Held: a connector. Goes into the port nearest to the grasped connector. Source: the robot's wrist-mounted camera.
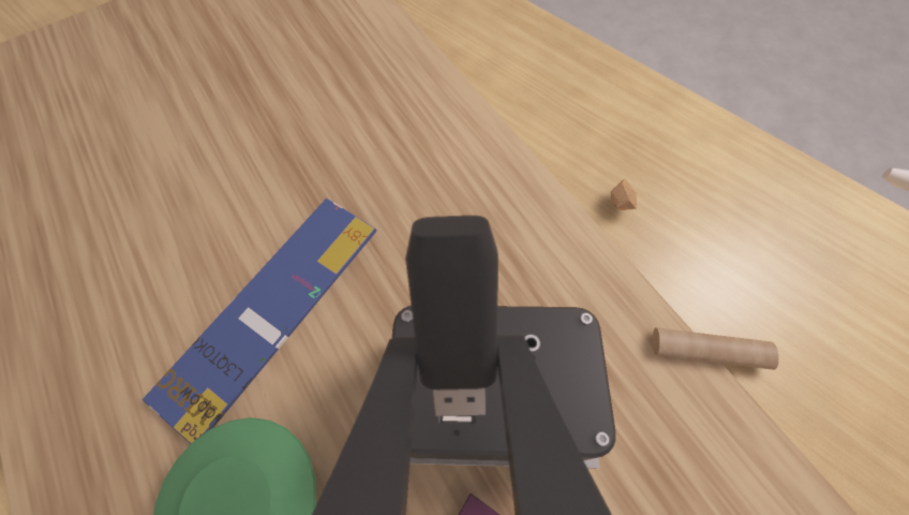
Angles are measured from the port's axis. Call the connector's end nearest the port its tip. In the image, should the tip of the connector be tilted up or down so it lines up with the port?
up
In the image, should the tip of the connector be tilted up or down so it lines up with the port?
up
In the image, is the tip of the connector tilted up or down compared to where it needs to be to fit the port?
down
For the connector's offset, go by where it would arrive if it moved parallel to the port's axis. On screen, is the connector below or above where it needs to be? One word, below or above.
below
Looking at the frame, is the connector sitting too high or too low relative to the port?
Too low
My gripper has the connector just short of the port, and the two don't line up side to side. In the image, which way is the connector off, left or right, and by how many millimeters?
Right, 1.4 mm
